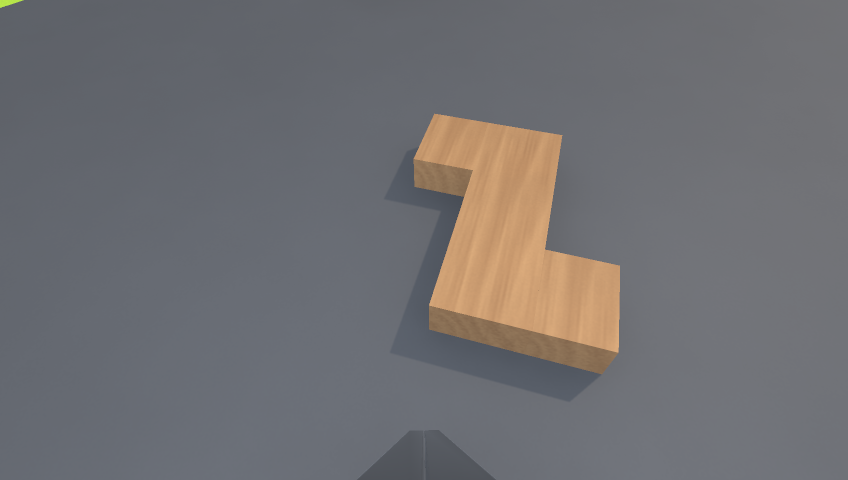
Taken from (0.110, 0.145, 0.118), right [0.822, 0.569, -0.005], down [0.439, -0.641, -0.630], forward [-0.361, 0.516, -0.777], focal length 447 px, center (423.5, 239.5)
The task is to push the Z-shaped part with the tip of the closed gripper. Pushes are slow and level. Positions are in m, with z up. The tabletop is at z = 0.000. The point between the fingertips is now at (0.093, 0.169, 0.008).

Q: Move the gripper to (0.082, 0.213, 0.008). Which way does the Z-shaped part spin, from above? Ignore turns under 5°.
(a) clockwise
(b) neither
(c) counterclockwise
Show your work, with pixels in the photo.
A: The push goes from (424, 439) to (479, 285).
In the photo, it goes mostly up.
The center of mass is at (503, 220).
The push's line passes through the center of mass.
Pushing up, through the center of mass, slides it with almost no turn.
Answer: b

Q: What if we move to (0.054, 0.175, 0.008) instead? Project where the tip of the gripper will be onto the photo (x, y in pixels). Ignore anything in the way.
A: (319, 333)
